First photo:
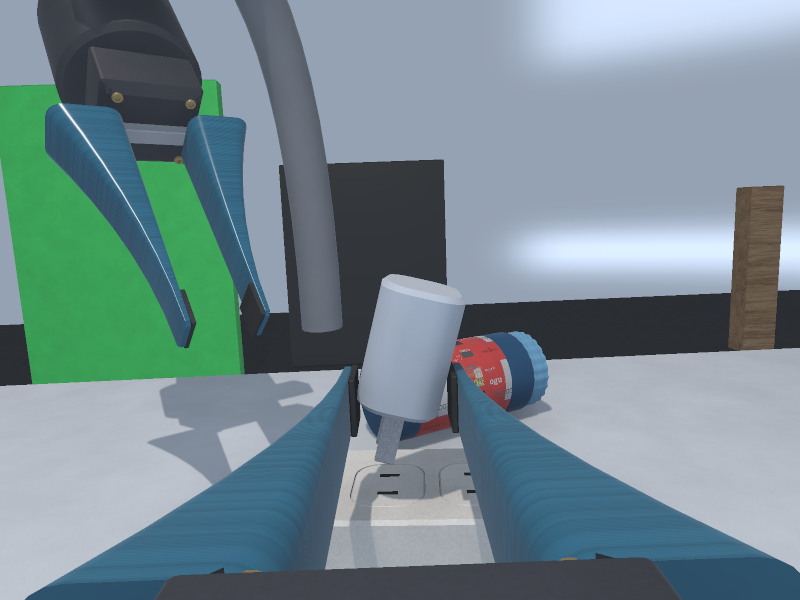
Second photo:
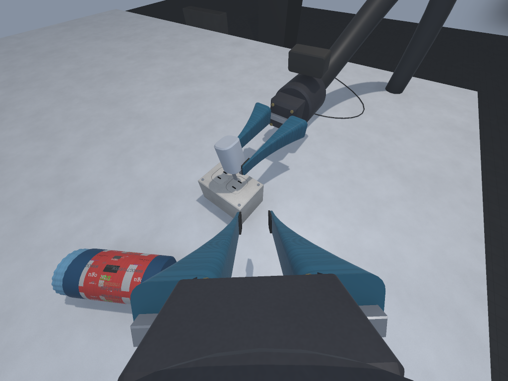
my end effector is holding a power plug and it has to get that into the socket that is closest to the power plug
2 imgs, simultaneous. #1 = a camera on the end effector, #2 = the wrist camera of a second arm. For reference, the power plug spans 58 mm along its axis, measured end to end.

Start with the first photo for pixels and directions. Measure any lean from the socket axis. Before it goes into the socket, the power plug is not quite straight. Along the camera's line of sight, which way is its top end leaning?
Toward the camera
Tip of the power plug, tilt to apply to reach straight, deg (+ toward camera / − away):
2.1°
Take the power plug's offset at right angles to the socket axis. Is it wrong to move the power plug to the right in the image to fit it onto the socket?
No
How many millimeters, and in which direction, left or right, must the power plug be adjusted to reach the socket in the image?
1.0 mm, right
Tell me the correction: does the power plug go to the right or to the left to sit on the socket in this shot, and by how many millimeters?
To the right, 1.0 millimeters
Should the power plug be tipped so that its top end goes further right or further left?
left
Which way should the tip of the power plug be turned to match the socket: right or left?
Right
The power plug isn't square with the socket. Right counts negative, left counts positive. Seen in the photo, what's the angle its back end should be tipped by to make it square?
14.9°
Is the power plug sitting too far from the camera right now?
No
